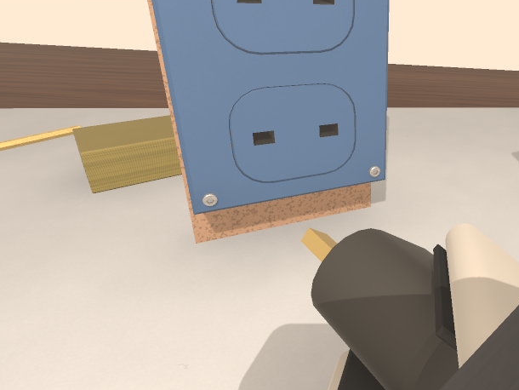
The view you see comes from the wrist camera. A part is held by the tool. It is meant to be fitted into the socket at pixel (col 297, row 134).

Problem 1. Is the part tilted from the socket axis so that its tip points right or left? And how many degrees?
left, 12°

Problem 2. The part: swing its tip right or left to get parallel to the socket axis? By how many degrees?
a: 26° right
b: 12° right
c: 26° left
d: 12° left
b
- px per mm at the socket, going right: 3.0

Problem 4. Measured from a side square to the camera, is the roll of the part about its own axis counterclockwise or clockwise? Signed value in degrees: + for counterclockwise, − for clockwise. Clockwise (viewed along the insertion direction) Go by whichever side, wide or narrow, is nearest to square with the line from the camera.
16
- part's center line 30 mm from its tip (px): [410, 307]
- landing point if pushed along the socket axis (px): [299, 178]

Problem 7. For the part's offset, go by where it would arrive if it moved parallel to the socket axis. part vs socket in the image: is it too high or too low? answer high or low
low

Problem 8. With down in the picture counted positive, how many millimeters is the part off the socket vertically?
17.0 mm
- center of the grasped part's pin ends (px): [342, 246]

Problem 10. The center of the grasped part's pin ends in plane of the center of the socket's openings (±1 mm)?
no
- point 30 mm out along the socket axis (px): [323, 168]
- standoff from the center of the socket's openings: 45.9 mm
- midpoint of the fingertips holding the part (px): [428, 320]
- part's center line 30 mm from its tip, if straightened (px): [387, 317]

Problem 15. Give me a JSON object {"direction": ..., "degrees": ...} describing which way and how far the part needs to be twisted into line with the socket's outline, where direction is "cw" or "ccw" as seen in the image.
{"direction": "ccw", "degrees": 38}
